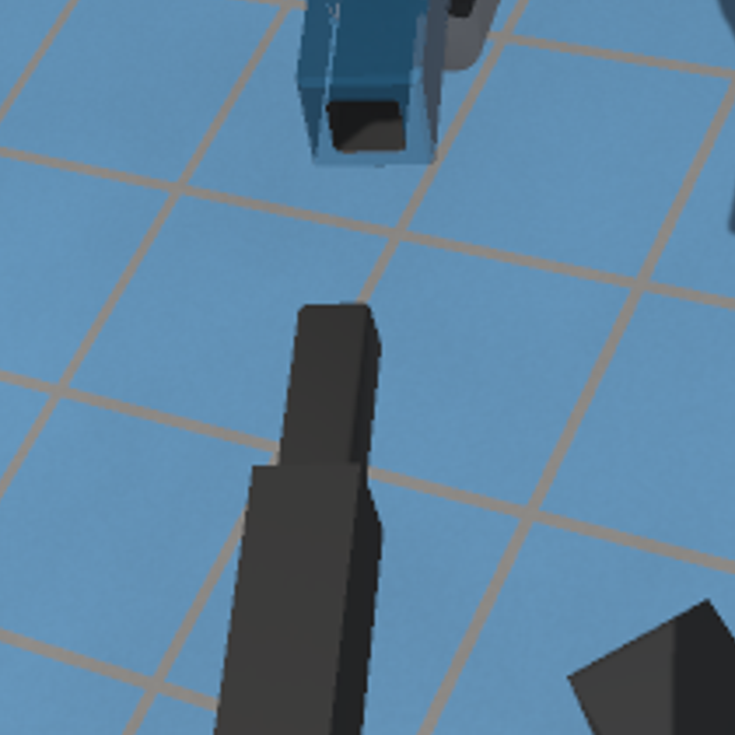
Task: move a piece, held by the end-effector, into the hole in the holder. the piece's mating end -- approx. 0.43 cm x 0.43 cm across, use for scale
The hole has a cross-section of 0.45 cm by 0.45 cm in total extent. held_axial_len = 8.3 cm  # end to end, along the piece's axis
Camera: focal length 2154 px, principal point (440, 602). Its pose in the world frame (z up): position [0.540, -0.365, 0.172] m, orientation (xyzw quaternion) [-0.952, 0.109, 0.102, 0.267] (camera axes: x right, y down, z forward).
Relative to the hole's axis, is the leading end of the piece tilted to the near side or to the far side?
Near side

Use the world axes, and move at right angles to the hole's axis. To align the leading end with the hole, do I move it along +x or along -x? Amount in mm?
-x, 0.6 mm

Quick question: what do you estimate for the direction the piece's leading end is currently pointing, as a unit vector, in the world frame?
[0.23, 0.97, -0.02]

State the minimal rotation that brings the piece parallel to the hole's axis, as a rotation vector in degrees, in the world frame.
[-2, 0, 1]

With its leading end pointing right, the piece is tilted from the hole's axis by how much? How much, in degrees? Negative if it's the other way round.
0

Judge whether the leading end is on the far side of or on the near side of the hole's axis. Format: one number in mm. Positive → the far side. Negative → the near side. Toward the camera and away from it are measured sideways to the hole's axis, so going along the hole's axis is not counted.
-2.1

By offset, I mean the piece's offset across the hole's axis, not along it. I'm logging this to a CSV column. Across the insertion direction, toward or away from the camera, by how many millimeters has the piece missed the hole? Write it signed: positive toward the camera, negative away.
2.1

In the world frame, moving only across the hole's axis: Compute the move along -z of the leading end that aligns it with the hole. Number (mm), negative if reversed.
+2.0

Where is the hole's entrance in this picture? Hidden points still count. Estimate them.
(366, 126)

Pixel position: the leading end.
(340, 325)

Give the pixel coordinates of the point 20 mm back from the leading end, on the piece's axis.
(303, 623)

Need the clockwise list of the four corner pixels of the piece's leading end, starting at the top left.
(297, 304), (369, 301), (383, 346), (312, 349)

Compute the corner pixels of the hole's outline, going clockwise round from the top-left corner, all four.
(325, 101), (397, 99), (405, 150), (335, 152)

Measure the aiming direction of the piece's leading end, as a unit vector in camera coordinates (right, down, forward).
[0.08, -0.86, 0.50]

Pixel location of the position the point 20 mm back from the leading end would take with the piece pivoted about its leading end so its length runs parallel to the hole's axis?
(306, 618)

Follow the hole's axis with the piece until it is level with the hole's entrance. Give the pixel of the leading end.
(366, 102)
